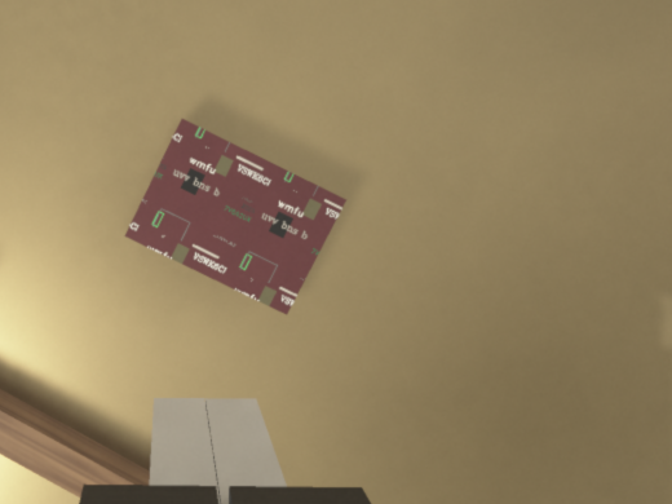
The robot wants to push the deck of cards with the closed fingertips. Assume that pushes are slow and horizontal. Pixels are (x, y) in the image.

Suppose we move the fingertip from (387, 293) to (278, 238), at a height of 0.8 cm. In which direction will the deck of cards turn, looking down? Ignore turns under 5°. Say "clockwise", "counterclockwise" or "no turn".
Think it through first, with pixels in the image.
In the image, it goes mostly left.
The center of mass is at (233, 216).
The push's line passes through the center of mass.
Pushing left, through the center of mass, slides it with almost no turn.
Answer: no turn
